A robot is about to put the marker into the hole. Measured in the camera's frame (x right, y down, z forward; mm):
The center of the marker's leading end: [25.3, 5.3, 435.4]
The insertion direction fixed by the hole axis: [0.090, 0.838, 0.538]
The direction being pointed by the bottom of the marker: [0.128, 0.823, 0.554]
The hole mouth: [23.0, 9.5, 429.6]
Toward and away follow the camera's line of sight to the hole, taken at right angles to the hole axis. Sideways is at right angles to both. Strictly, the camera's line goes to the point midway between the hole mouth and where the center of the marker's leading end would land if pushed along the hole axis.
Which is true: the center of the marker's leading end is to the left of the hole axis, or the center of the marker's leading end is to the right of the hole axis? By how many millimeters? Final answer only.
Right, 2.3 mm
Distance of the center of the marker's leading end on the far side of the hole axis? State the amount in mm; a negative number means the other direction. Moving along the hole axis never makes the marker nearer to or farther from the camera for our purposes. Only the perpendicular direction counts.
7.2
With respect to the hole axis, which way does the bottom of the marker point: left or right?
Right
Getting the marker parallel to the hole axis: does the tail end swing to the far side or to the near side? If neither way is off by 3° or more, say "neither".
neither
